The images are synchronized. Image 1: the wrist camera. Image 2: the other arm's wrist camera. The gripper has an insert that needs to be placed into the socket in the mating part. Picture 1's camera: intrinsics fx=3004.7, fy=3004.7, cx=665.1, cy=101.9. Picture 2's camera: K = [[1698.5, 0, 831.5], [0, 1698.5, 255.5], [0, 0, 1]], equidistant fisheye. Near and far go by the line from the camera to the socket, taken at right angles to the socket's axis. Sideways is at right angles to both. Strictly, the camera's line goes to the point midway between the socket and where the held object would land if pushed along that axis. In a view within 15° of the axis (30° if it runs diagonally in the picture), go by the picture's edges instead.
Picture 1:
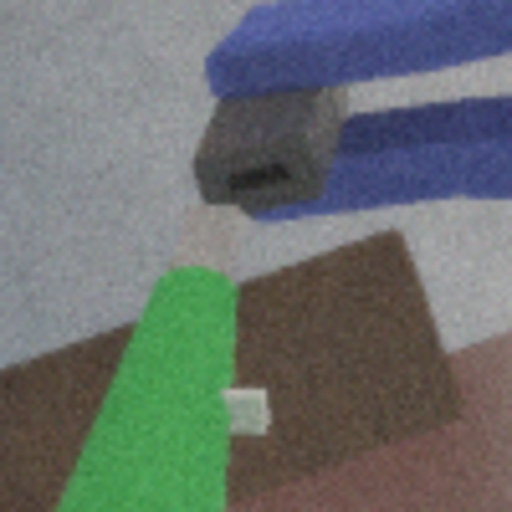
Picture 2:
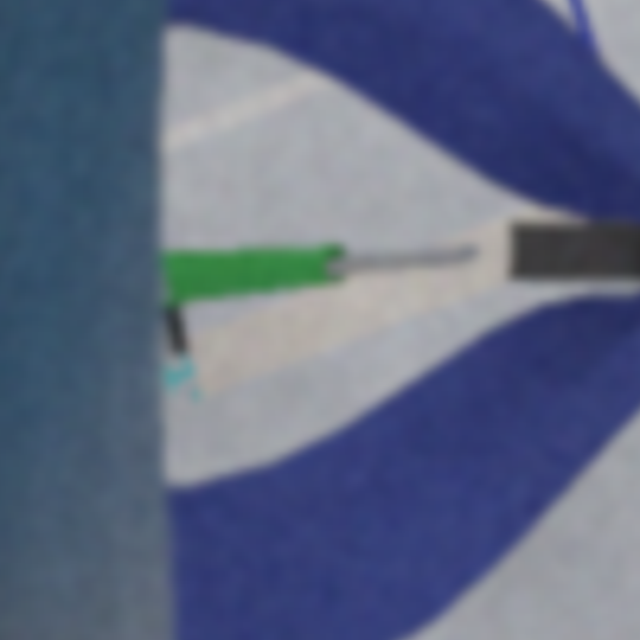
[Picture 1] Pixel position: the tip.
(214, 213)
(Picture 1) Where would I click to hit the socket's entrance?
(257, 178)
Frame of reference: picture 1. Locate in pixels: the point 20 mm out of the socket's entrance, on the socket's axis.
(226, 265)
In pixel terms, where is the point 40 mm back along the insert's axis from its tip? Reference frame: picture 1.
(153, 465)
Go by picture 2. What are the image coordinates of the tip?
(471, 253)
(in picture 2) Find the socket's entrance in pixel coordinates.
(528, 254)
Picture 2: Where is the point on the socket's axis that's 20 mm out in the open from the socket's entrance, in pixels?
(335, 252)
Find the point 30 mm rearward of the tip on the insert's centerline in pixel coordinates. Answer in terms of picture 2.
(202, 275)
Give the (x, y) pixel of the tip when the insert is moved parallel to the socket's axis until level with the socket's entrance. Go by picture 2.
(539, 254)
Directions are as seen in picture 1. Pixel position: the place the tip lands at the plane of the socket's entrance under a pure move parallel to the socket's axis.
(225, 184)
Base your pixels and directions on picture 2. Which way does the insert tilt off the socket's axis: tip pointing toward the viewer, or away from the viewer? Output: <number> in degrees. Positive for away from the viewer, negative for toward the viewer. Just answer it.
0.7
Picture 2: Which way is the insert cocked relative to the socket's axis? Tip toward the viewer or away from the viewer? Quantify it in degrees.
Away, 0.7 degrees
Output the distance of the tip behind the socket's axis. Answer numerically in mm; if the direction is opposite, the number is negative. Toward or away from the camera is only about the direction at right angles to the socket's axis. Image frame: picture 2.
2.4
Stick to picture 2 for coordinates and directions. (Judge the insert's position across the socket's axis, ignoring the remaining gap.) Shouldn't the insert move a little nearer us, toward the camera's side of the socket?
Yes
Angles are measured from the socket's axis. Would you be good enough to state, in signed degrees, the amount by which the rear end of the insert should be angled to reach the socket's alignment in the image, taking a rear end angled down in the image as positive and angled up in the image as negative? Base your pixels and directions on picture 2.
-4.5°
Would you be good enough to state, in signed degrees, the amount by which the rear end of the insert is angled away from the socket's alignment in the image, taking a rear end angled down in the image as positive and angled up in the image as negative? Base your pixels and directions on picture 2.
+4.5°
